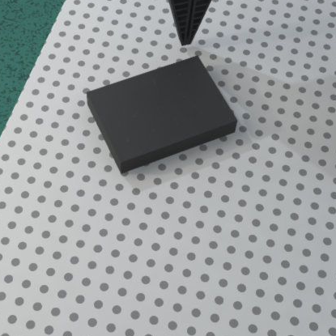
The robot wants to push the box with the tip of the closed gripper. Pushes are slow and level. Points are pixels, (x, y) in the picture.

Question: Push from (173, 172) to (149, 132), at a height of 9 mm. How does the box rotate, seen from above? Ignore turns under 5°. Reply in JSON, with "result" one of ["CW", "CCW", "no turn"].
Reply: {"result": "CW"}
